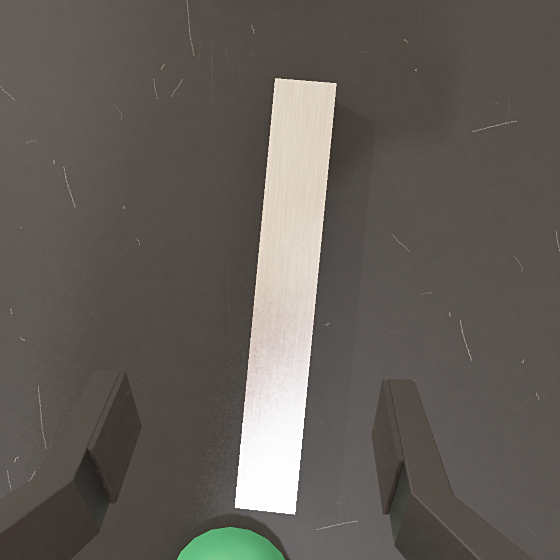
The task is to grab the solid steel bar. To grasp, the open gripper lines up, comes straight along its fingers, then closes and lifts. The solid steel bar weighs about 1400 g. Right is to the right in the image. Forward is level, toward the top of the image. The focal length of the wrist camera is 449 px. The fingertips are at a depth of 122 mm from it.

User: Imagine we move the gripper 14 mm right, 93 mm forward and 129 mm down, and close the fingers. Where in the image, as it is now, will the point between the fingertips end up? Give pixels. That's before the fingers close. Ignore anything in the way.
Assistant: (300, 169)

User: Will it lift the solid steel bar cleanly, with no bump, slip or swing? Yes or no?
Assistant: No

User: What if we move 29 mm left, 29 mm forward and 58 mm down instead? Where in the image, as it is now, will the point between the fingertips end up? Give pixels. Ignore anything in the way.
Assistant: (195, 288)

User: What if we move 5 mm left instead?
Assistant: (235, 404)

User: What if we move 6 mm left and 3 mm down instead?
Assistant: (234, 400)
